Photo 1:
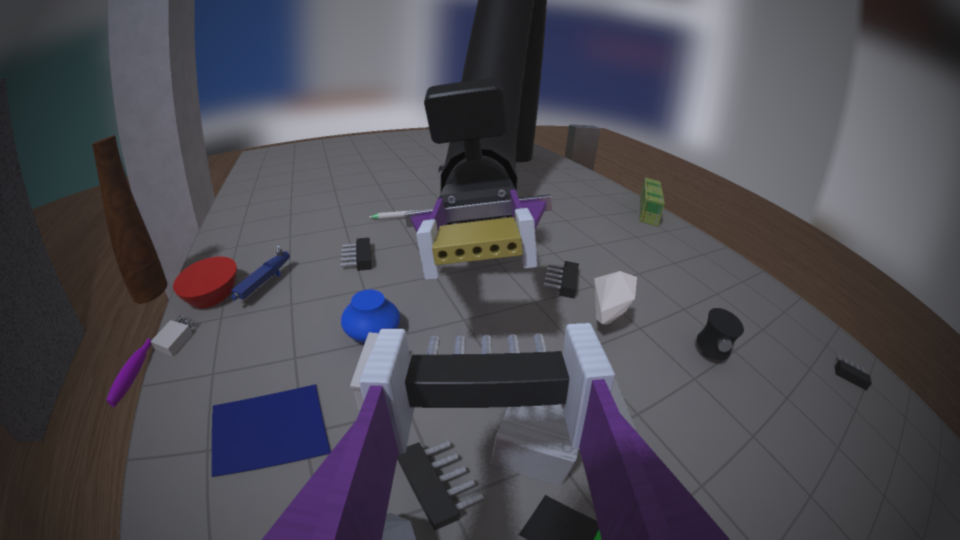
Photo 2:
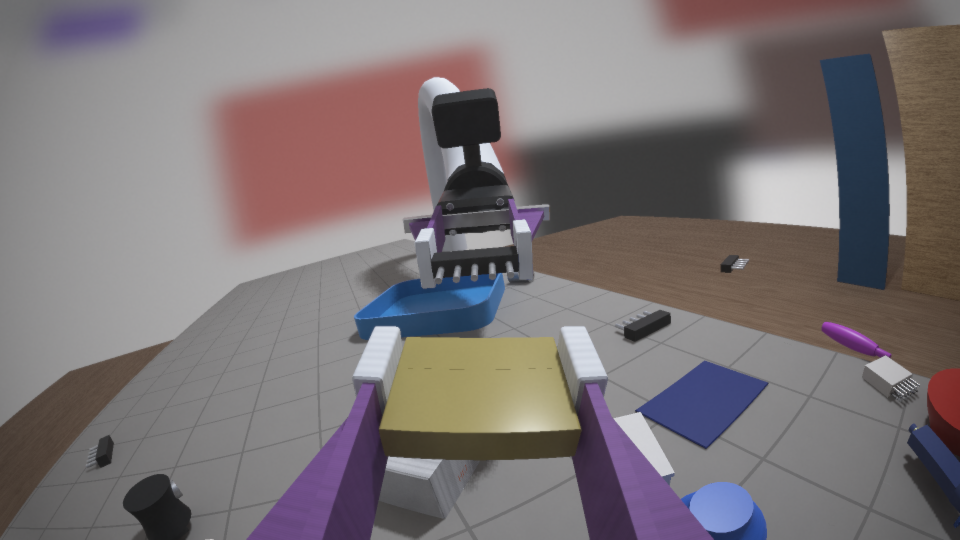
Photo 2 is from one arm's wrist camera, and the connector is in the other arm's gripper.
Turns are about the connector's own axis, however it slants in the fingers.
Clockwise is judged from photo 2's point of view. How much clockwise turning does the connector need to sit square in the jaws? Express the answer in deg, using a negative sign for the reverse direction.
0

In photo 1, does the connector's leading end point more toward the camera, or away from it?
away
